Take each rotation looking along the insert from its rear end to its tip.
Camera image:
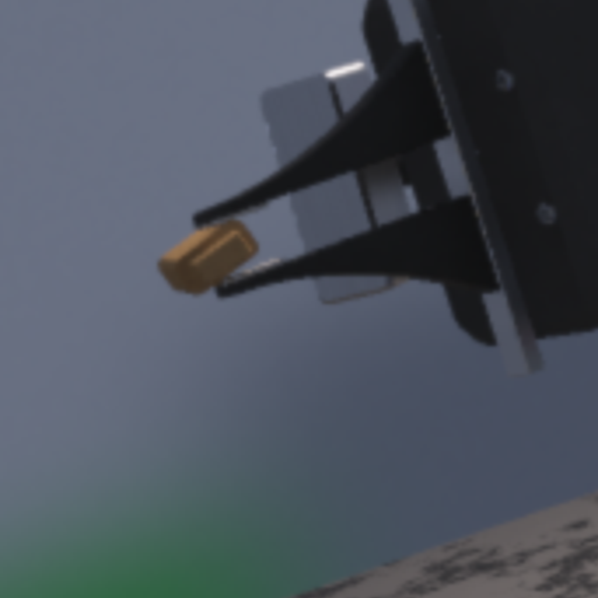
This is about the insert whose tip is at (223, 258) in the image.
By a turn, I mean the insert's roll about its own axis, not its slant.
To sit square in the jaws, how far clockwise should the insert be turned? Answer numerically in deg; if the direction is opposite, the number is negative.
-17.9

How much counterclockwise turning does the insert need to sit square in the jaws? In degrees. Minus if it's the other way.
17.9
